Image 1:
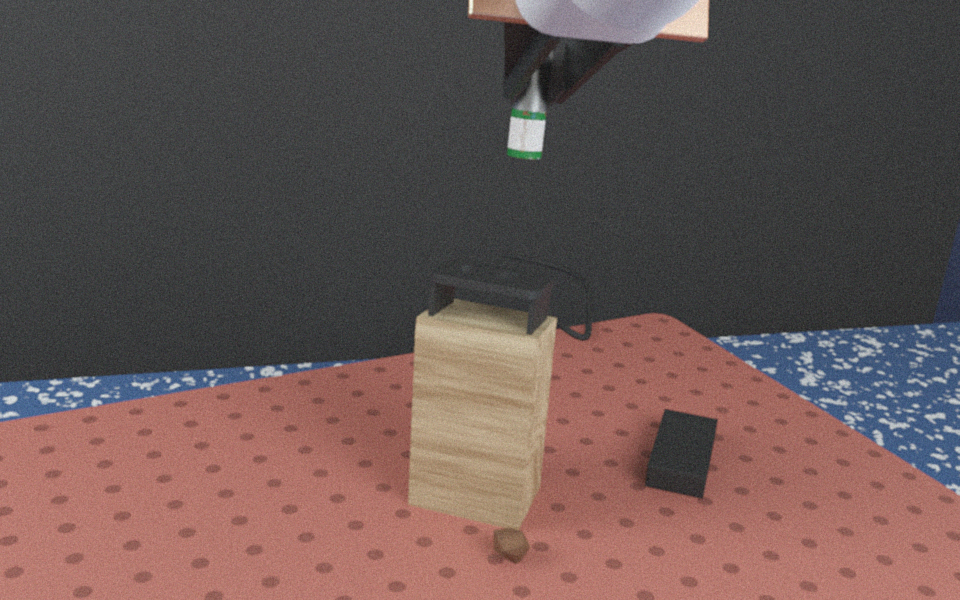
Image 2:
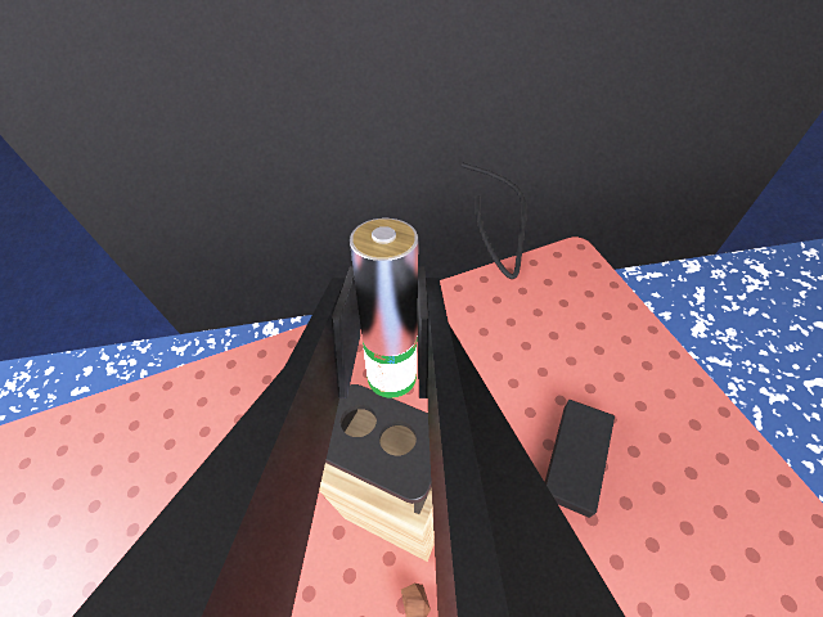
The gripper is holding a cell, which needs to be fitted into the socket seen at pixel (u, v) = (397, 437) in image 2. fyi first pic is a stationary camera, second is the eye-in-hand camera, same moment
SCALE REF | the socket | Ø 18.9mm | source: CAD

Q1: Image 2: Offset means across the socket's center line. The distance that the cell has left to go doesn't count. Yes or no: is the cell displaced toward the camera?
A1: Yes

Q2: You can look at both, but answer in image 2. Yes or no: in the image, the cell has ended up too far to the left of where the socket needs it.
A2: Yes

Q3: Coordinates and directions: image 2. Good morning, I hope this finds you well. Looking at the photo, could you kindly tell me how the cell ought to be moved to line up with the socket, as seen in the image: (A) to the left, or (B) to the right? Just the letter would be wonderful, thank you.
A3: B
